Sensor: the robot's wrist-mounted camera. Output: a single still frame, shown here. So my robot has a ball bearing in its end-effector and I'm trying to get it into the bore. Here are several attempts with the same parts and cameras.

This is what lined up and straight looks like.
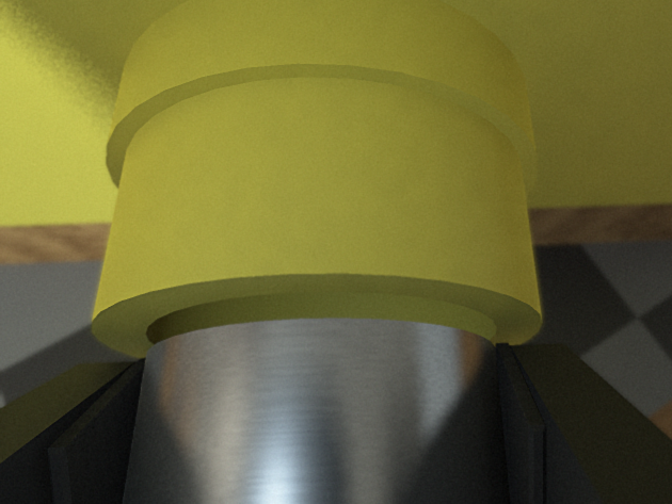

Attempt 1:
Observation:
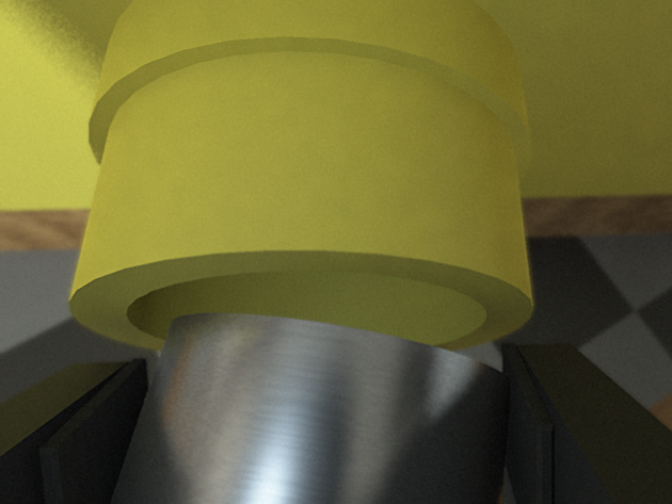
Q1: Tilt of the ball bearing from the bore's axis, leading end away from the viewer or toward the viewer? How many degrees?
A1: 2° toward

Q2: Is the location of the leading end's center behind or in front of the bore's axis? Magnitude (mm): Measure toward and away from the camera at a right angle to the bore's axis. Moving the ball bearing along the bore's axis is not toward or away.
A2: 2 mm behind

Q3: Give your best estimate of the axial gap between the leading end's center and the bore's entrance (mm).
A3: 4

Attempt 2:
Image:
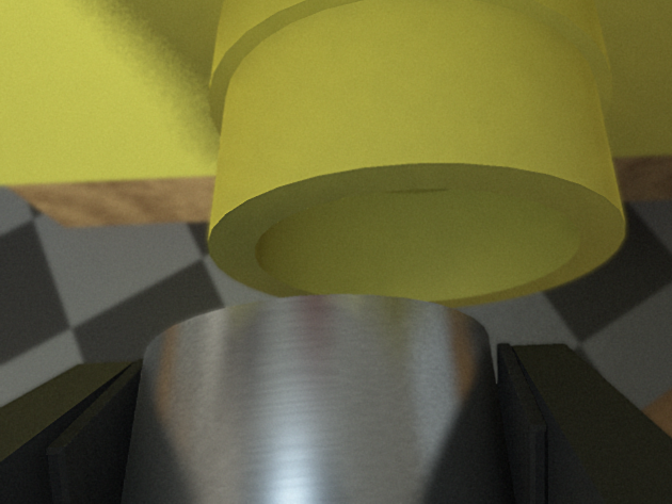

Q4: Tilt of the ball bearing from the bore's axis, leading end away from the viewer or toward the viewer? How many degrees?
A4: 6° away

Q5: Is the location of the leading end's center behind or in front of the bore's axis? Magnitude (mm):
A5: 2 mm behind

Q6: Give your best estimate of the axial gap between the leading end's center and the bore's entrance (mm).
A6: 11
